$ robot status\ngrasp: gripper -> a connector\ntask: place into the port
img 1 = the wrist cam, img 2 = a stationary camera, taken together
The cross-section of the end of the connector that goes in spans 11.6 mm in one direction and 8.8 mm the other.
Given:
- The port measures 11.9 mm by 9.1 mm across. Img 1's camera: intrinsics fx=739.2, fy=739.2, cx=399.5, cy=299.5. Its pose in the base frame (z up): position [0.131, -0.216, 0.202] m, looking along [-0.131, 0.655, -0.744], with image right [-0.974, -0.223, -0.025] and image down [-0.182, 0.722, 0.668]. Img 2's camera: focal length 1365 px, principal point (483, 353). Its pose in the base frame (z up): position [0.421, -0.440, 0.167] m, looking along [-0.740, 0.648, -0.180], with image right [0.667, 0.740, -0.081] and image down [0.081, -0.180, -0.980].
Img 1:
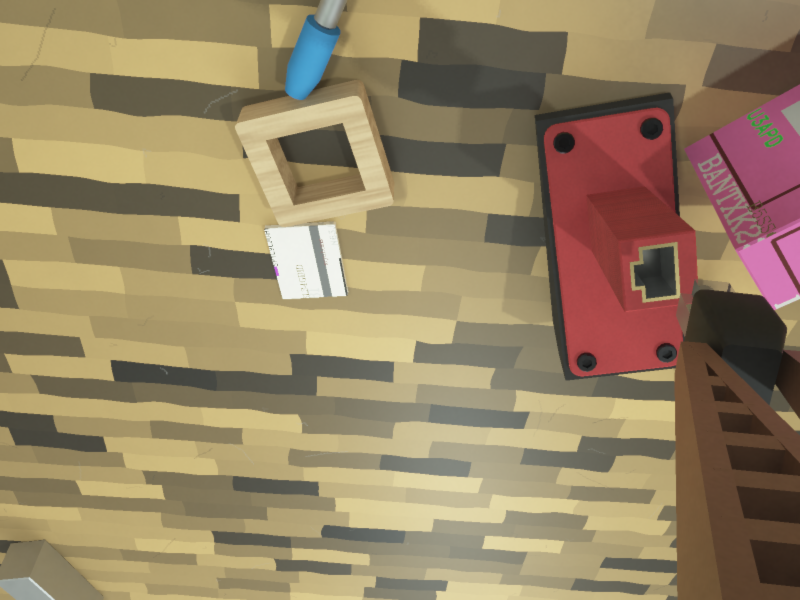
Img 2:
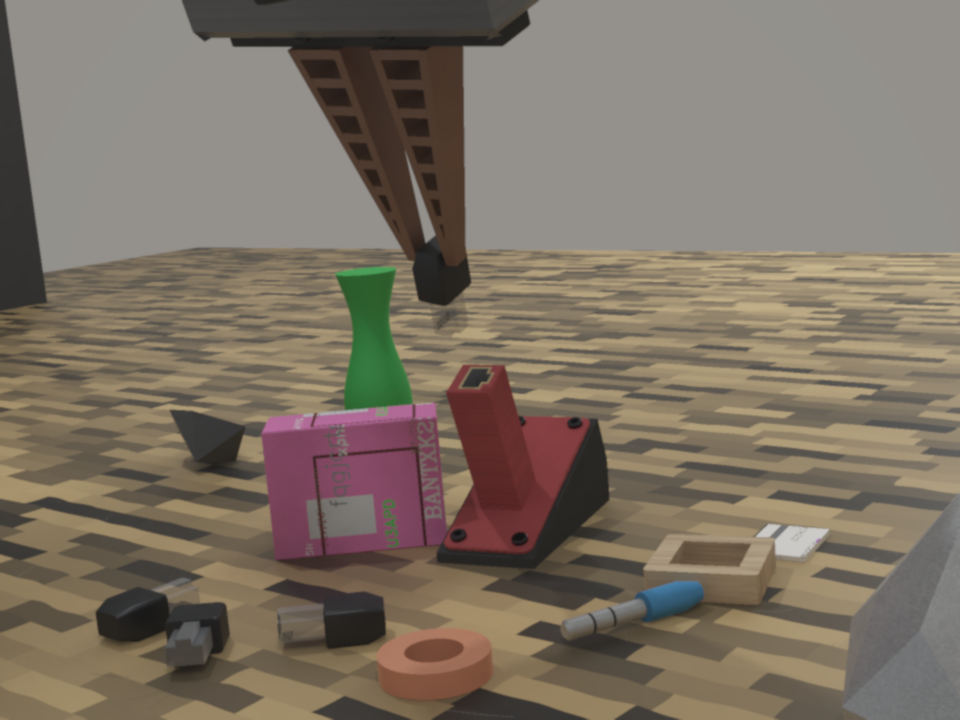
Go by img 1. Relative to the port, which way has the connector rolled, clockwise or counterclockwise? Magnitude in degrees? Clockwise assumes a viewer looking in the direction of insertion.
Clockwise, 13°

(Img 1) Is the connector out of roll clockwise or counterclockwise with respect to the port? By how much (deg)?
Clockwise, 13°

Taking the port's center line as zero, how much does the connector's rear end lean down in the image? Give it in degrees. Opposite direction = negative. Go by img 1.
1

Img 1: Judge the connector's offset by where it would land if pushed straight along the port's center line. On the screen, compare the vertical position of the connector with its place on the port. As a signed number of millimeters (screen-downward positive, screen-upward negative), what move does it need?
-1 mm

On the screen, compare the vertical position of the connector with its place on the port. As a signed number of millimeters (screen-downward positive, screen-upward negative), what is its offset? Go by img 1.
+1 mm

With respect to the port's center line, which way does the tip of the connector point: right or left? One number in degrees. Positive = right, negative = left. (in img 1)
5

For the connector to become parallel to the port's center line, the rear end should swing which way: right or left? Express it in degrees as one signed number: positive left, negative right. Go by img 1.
-5

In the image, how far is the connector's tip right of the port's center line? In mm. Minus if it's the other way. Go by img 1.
5

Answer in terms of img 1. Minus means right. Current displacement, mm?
-5 mm
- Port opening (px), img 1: (659, 272)
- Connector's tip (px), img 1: (705, 306)
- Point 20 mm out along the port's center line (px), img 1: (681, 301)
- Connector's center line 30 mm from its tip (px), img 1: (739, 370)
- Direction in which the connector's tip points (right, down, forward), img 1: [0.19, -0.35, 0.92]
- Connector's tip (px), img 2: (451, 327)
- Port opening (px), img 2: (475, 377)
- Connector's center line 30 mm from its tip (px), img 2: (438, 255)
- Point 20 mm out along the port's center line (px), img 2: (462, 332)
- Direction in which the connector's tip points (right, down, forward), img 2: [0.14, 0.83, 0.55]
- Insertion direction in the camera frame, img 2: [0.23, 0.83, 0.52]
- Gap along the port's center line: 21 mm
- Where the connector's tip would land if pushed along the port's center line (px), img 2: (465, 375)
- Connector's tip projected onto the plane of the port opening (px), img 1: (679, 276)
